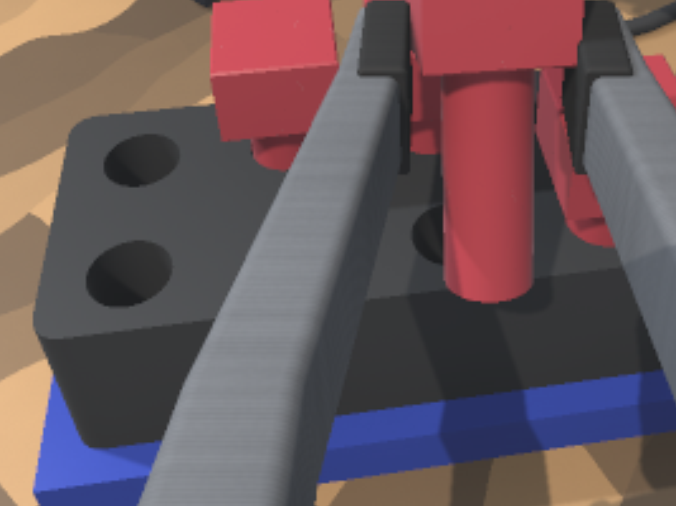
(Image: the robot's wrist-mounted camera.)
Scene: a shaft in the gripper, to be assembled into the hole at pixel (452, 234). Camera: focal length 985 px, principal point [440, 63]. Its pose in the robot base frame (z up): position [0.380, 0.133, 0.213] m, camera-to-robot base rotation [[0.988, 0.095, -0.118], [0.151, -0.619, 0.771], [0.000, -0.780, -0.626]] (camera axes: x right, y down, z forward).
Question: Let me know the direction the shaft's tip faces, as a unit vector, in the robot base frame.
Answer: [0.08, -0.35, -0.93]
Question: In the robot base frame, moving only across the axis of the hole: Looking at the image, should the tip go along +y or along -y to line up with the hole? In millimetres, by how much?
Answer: +y, 20.6 mm
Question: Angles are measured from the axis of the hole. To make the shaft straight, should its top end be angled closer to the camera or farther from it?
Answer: It should be angled closer to the camera.
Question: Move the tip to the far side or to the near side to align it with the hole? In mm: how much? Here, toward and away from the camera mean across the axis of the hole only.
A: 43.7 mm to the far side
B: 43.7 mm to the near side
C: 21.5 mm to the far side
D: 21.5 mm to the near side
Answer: C
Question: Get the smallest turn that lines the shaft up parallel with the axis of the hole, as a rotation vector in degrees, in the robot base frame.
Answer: [21, 4, 0]
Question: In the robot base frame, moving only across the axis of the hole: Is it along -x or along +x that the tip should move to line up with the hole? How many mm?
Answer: -x, 9.9 mm
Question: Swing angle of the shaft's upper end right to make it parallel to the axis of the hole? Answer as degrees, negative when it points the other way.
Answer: 2
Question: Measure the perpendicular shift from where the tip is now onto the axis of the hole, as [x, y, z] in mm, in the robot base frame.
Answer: [-9.9, 20.6, 0.0]
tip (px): [489, 278]
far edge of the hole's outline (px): [453, 204]
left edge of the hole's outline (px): [411, 232]
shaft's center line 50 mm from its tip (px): [487, 20]
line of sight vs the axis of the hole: 41°
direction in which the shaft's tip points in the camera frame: [0.02, 0.95, 0.30]
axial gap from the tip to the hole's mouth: 12.4 mm
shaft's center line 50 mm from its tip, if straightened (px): [498, 71]
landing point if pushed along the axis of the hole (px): [487, 319]
